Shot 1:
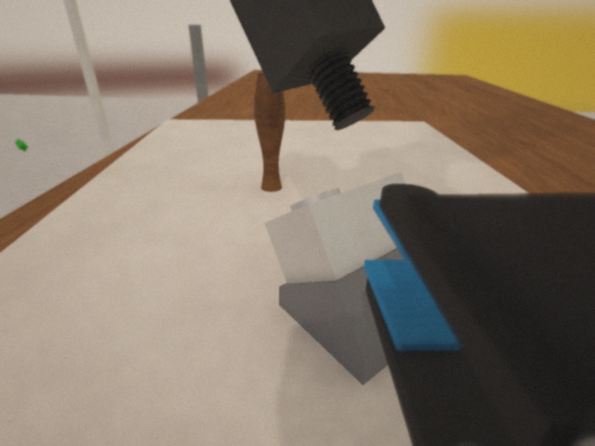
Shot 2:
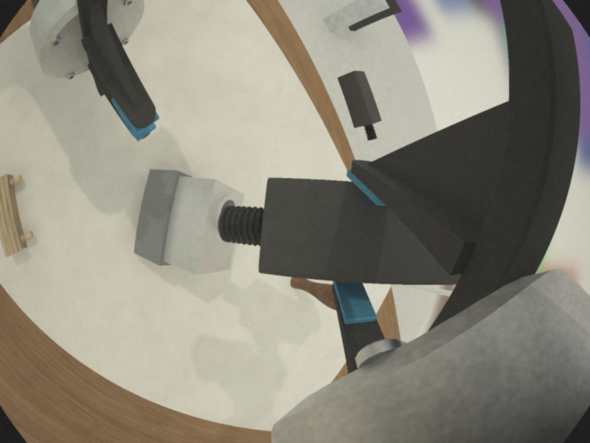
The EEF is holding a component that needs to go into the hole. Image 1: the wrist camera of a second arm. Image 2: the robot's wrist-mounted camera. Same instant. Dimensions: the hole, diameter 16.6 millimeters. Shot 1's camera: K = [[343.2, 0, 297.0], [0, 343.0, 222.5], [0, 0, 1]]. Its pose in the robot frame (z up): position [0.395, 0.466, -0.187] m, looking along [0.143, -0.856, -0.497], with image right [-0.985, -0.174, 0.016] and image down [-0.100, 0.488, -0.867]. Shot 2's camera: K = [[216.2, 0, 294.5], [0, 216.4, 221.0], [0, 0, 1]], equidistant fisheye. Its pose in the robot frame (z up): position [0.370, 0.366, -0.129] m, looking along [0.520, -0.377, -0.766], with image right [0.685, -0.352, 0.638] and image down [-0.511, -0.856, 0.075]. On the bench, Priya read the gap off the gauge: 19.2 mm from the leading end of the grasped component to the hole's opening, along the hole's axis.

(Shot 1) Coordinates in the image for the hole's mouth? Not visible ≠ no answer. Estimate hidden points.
(314, 197)
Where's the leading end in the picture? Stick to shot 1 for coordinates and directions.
(354, 120)
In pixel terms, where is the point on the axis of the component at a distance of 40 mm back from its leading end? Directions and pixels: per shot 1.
(304, 14)
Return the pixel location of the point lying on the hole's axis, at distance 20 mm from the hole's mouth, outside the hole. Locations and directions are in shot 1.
(297, 151)
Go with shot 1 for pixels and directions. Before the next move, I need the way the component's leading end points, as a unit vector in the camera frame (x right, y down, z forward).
[0.44, 0.90, 0.05]
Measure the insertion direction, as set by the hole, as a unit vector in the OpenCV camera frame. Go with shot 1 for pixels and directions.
[0.35, 0.94, 0.01]
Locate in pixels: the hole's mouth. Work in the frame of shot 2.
(228, 213)
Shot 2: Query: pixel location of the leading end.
(227, 223)
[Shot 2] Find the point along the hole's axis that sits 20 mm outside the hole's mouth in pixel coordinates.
(258, 219)
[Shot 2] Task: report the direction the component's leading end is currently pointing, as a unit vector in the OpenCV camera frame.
[-0.97, -0.07, 0.22]
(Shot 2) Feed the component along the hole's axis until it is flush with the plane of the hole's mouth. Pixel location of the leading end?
(194, 216)
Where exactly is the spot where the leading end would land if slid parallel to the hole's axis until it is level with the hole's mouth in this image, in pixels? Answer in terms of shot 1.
(373, 171)
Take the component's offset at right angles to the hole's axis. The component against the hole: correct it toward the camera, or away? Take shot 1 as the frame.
away
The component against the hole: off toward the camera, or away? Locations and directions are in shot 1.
toward the camera
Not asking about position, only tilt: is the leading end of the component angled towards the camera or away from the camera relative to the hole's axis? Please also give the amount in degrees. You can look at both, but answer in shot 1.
Away, 3°
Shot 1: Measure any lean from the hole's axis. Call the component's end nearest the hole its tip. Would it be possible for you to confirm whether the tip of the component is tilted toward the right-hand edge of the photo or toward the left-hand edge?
It is tilted toward the right-hand edge.
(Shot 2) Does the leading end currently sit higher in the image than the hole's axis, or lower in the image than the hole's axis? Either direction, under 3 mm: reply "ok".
Lower
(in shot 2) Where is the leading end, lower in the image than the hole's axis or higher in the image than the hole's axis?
Lower
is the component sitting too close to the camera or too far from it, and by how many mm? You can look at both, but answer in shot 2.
too close to the camera, 30.1 mm
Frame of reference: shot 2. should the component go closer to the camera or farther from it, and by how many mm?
farther from the camera, 30.1 mm
